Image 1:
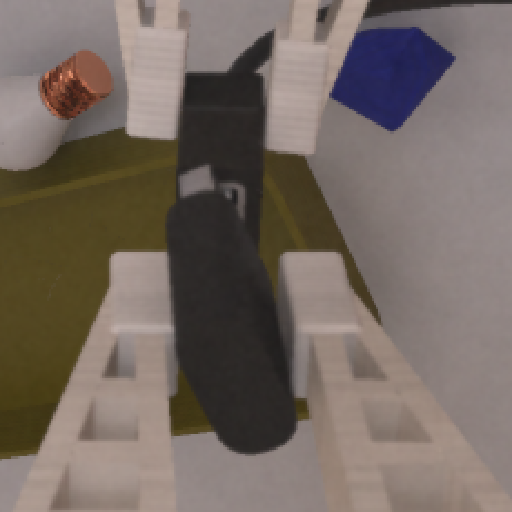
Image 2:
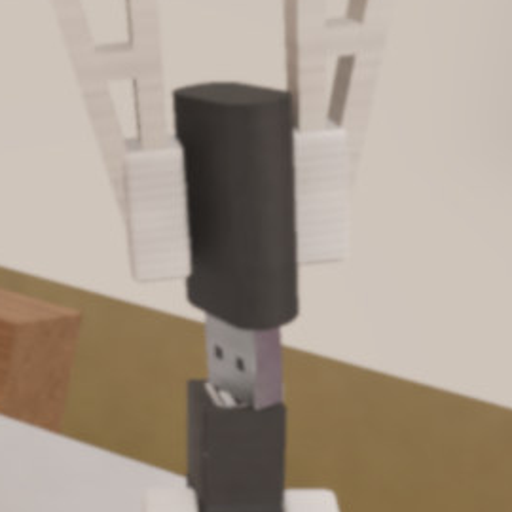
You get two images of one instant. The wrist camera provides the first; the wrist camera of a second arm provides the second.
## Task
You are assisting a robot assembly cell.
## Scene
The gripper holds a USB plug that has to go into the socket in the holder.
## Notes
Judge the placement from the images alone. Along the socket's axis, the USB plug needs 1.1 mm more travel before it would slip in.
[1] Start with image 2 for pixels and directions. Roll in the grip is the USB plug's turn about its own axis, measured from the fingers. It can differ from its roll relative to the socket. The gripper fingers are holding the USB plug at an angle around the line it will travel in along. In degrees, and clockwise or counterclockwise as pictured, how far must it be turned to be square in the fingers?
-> 25 degrees, clockwise

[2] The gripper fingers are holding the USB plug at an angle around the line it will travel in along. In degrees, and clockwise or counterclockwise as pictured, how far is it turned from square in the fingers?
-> 25 degrees, counterclockwise

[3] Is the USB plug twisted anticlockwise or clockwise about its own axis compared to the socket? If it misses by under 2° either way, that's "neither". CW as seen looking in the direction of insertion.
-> anticlockwise

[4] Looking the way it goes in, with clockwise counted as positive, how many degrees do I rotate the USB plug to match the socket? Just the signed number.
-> +24

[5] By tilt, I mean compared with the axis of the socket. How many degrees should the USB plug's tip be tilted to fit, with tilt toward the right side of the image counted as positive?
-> -4°

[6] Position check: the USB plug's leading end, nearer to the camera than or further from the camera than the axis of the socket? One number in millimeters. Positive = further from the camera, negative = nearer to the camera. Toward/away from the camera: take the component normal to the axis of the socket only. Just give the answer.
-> -3.9

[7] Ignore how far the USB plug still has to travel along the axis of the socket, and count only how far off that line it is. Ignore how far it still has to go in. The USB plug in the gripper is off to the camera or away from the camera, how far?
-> To the camera, 3.9 mm.

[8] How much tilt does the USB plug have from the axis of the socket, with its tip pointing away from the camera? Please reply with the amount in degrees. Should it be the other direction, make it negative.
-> 10

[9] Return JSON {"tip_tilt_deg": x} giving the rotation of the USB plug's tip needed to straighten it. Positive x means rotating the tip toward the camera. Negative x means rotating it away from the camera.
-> {"tip_tilt_deg": 10}

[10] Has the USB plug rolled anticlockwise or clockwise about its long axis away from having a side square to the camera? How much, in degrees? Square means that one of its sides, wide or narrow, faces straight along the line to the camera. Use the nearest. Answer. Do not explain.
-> anticlockwise, 32°
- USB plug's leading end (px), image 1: [211, 205]
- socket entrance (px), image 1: [218, 224]
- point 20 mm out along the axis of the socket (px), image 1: [213, 327]
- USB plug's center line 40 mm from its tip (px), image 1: [237, 388]
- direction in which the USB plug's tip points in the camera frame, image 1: [0.04, -0.48, 0.88]
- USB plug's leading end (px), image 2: [245, 392]
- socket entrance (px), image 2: [234, 393]
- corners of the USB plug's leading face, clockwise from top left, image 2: [208, 383], [235, 375], [284, 402], [256, 411]
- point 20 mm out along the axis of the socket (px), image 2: [237, 250]
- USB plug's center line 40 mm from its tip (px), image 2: [230, 92]
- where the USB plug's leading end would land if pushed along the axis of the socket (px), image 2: [245, 400]
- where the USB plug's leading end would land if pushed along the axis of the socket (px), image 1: [212, 200]
